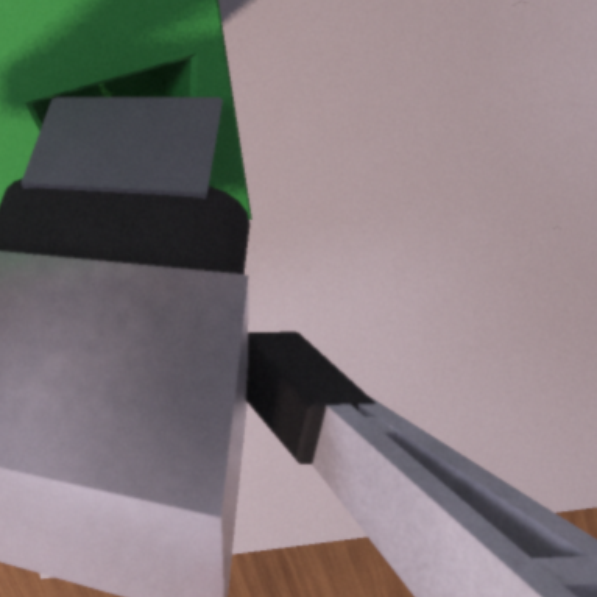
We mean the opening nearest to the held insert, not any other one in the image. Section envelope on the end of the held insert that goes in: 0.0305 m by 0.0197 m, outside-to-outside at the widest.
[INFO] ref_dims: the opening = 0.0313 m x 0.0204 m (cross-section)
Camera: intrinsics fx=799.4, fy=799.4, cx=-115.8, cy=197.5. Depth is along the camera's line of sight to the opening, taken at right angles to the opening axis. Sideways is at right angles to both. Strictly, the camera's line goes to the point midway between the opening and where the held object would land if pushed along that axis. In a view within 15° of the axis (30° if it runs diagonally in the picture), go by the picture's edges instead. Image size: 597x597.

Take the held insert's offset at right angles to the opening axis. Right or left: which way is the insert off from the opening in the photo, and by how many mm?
Right, 2.6 mm

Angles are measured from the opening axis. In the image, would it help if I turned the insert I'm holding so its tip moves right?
No

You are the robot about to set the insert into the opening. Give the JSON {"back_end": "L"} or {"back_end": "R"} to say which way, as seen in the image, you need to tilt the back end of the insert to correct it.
{"back_end": "R"}

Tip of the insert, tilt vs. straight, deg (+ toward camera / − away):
8°

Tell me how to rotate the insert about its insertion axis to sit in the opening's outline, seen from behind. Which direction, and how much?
Counterclockwise, 6 degrees
